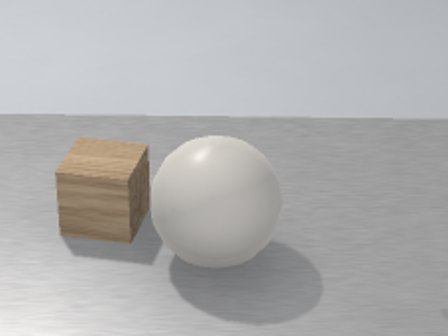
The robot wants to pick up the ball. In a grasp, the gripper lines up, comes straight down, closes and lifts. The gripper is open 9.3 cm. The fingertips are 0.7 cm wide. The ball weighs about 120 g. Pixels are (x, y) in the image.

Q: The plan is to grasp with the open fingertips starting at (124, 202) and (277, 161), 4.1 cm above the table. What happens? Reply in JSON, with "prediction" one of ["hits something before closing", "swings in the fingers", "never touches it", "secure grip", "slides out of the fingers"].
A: {"prediction": "secure grip"}
